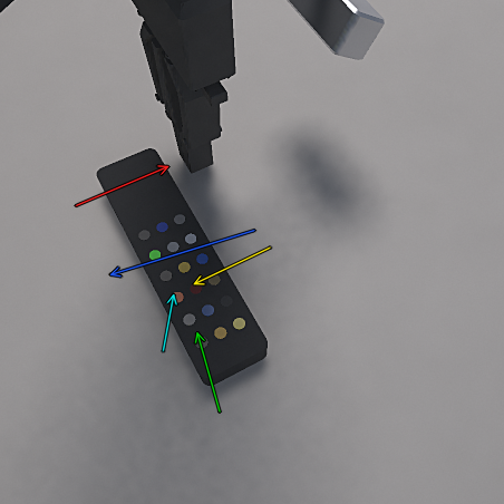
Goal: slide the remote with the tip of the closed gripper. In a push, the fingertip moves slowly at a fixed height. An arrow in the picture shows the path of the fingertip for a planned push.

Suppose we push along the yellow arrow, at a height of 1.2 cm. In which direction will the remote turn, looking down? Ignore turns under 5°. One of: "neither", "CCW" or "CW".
CW
